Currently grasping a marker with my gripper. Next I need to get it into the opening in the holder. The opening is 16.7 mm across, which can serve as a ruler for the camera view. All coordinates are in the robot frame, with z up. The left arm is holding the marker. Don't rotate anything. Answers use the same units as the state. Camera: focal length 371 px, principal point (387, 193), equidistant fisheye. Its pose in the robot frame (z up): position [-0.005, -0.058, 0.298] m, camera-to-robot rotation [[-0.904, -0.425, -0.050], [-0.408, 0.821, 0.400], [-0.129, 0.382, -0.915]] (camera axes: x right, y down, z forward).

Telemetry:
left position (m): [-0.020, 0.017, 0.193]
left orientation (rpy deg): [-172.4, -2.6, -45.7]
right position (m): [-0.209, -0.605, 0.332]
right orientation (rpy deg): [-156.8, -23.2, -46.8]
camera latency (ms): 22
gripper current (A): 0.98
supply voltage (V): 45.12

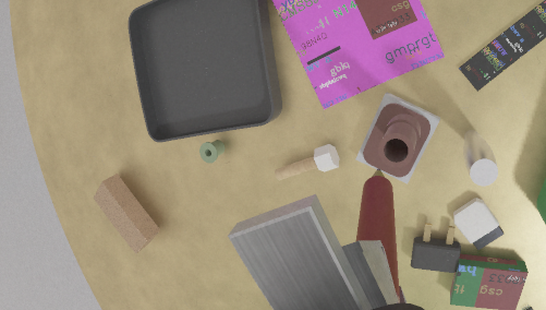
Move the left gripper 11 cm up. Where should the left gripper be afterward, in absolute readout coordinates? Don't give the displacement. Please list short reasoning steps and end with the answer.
Now at [-0.020, 0.017, 0.193]
Move by [0.000, 0.000, 0.110]
x: -0.020 + 0.000 = -0.020
y: 0.017 + 0.000 = 0.017
z: 0.193 + 0.110 = 0.303
Answer: [-0.020, 0.017, 0.303]

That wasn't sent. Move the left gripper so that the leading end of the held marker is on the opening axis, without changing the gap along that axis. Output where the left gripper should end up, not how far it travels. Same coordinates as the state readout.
[-0.025, 0.009, 0.193]
